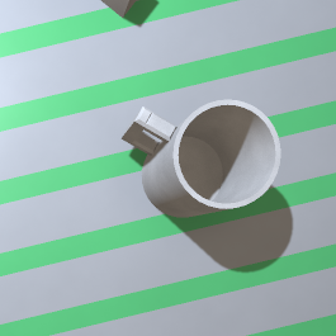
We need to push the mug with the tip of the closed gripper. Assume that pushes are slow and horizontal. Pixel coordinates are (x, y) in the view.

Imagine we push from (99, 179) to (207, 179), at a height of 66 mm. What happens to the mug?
It slides, and turns counterclockwise by about 25° (seen from above).
